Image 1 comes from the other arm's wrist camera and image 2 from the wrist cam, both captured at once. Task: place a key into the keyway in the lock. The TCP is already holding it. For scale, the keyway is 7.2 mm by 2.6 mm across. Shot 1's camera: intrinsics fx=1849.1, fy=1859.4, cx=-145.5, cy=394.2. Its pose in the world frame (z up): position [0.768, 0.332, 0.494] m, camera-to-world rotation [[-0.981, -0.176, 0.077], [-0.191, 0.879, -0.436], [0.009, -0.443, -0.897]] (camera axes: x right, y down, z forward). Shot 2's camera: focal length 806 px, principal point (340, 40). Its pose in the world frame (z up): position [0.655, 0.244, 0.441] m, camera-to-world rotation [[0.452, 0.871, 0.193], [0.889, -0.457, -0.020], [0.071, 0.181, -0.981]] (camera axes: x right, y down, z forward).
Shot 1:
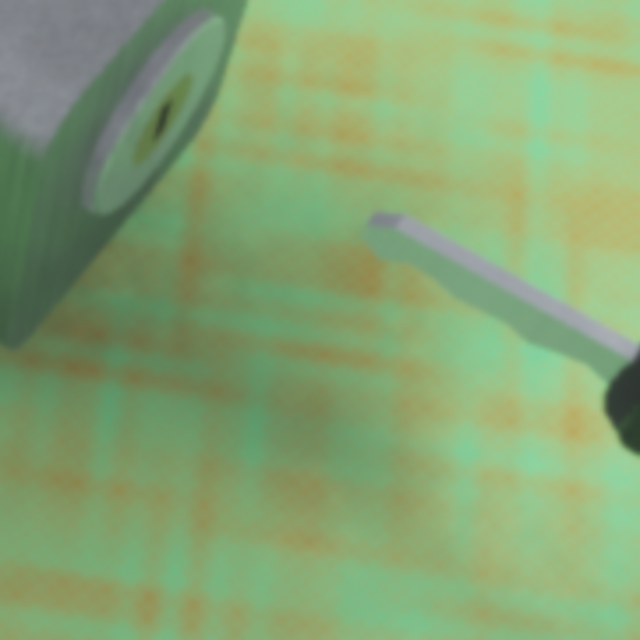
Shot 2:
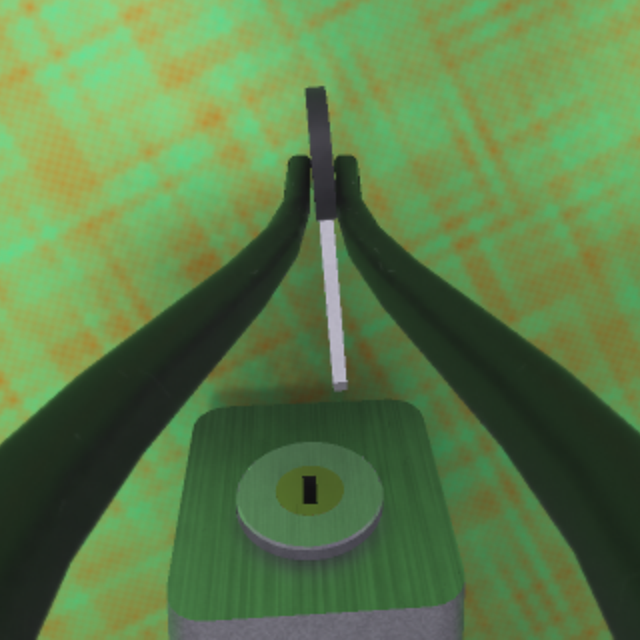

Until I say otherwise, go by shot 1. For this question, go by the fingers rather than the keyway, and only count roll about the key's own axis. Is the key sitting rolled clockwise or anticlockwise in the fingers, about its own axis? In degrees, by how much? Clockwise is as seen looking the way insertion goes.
2.3° anticlockwise
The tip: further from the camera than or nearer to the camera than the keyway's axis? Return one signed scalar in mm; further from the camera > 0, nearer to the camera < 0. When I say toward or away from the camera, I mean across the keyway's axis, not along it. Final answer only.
-12
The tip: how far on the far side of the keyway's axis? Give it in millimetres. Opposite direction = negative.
-12
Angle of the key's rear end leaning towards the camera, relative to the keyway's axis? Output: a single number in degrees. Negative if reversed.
-3.9
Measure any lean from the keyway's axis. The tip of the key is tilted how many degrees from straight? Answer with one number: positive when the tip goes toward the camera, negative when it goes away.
+3.9°
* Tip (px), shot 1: (366, 223)
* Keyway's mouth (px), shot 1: (162, 119)
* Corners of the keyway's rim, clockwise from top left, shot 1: (173, 95), (163, 129), (151, 143), (161, 109)
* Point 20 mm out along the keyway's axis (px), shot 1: (303, 207)
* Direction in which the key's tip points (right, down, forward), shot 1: [-0.83, -0.52, 0.21]
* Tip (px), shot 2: (339, 387)
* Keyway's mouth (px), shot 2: (309, 489)
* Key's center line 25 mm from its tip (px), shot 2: (328, 246)
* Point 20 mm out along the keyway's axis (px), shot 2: (308, 393)
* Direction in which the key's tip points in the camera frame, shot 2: [0.08, 0.99, 0.15]
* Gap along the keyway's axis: 28 mm
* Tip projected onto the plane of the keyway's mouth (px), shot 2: (340, 534)
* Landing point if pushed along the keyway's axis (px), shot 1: (153, 92)
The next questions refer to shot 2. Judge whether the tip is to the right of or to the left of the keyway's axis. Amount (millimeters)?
5 mm right
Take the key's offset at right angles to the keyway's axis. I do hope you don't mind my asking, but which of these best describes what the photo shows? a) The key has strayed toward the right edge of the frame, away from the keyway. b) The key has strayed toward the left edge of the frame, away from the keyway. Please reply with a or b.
a
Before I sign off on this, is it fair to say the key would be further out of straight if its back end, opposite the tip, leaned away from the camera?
Yes
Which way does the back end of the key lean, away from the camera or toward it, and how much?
Away from the camera, 1.7 degrees.
